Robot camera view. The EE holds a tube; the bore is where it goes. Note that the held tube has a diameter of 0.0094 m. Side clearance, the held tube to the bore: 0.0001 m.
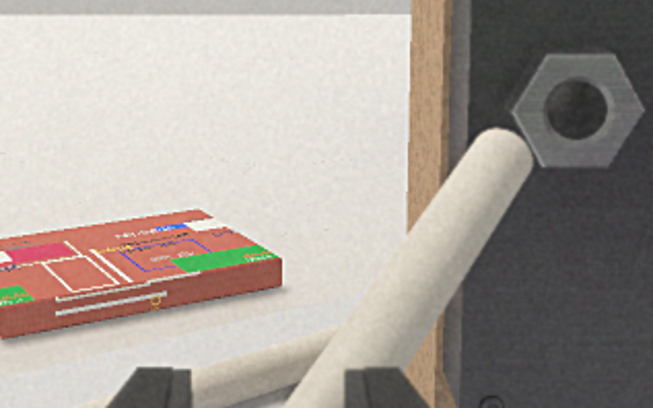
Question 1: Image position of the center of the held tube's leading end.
[502, 156]
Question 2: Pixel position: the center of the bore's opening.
[579, 112]
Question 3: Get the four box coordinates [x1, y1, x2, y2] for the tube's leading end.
[473, 129, 532, 182]
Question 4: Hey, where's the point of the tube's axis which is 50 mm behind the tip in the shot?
[368, 355]
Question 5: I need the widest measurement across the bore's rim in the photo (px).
61 px
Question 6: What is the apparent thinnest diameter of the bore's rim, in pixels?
58 px
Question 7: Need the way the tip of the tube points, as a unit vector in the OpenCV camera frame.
[0.47, -0.43, 0.77]
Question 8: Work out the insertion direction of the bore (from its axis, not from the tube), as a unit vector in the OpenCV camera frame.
[-0.01, -0.18, 0.98]
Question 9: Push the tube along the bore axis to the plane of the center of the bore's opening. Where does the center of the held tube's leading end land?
[492, 144]
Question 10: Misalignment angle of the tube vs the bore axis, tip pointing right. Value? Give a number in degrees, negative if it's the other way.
+29
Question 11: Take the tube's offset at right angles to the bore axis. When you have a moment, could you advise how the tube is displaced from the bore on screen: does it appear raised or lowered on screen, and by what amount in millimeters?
Lowered, 5.2 mm
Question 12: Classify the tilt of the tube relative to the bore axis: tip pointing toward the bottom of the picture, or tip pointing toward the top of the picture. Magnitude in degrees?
up, 17°
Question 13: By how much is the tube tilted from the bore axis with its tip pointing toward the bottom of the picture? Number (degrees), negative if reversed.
-17
